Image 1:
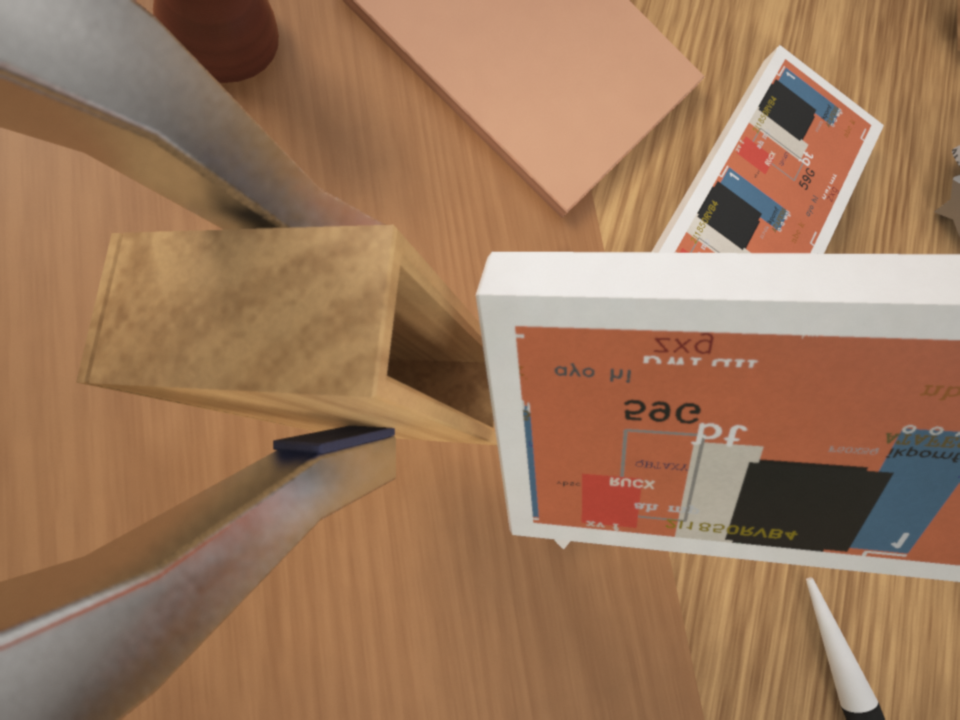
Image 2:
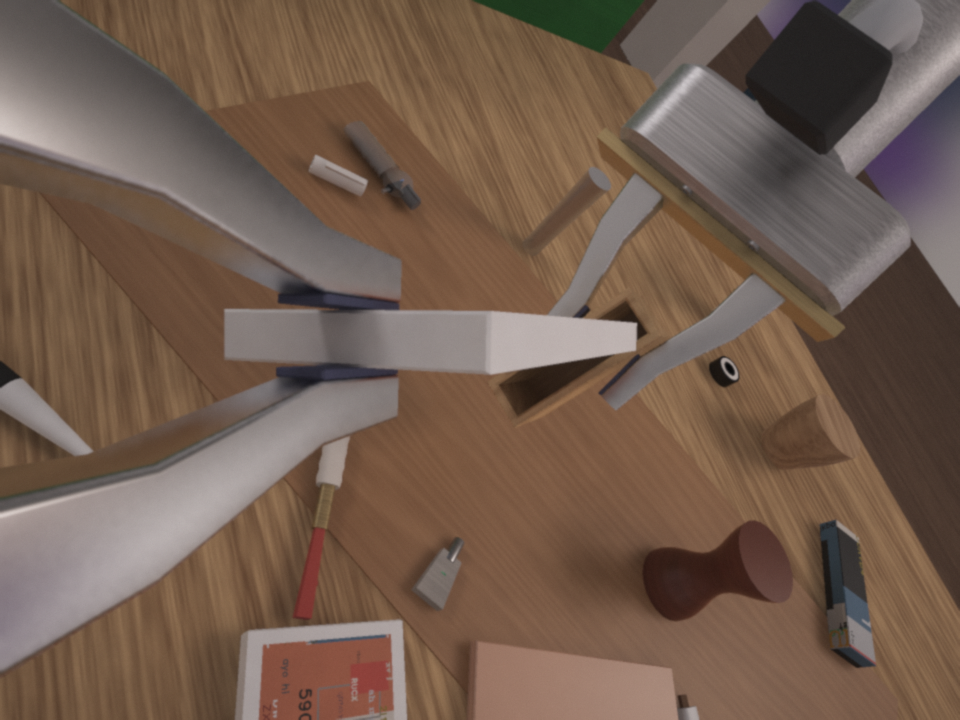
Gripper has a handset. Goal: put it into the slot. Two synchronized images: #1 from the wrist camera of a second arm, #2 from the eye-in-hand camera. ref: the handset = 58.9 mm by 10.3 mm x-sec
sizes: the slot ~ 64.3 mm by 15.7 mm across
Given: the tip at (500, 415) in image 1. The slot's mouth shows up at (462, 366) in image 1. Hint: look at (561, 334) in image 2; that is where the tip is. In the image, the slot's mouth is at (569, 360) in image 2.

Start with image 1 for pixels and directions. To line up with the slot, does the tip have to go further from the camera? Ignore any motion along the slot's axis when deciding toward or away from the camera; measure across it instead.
Yes
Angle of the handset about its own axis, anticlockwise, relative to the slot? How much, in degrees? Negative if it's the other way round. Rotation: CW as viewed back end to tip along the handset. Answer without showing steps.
-35
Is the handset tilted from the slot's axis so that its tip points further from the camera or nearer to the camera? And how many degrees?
Nearer, 3°
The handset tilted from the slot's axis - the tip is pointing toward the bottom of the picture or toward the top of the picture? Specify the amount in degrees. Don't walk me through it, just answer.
Up, 1°
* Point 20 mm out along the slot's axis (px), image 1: (570, 370)
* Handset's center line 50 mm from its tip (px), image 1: (820, 435)
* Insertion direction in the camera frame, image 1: [-0.97, -0.03, 0.25]
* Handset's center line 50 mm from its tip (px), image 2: (516, 335)
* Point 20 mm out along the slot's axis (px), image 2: (556, 361)
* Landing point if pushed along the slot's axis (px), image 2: (566, 335)
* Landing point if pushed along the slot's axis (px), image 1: (450, 412)
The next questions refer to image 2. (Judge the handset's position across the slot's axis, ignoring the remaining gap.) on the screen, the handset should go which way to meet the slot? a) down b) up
a
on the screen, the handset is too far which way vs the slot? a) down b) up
b
